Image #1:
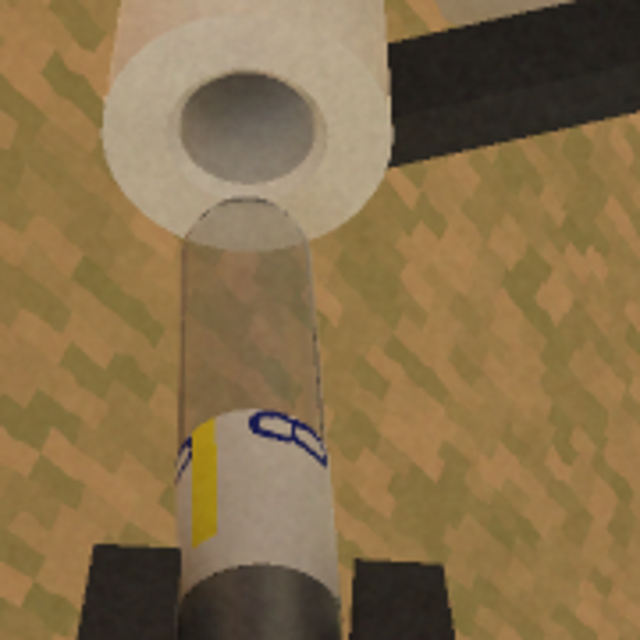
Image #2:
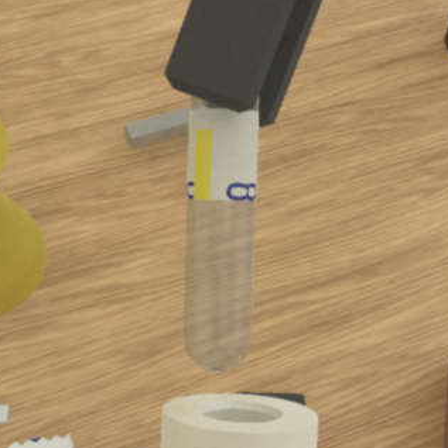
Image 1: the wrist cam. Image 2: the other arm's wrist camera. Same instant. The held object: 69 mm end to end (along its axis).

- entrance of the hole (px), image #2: [239, 411]
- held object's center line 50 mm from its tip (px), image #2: [223, 120]
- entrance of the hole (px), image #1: [246, 136]
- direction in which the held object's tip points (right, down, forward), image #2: [-0.03, 1.00, 0.08]
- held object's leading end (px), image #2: [216, 369]
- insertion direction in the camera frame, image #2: [-0.04, 1.00, 0.03]
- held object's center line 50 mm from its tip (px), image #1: [257, 606]

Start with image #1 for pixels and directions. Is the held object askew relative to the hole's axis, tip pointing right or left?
left

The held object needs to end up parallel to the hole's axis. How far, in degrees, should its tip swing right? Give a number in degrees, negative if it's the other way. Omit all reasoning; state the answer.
+3

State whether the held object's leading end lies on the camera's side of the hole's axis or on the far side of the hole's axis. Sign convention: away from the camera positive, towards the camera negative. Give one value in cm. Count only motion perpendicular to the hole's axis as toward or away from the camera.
+0.52

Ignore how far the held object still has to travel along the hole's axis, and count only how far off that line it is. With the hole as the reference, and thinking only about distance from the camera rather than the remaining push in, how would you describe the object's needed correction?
Closer to the camera
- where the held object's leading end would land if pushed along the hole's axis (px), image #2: [214, 408]
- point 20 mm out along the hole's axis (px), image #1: [241, 257]
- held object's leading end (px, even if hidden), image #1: [244, 222]
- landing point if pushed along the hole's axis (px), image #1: [246, 176]
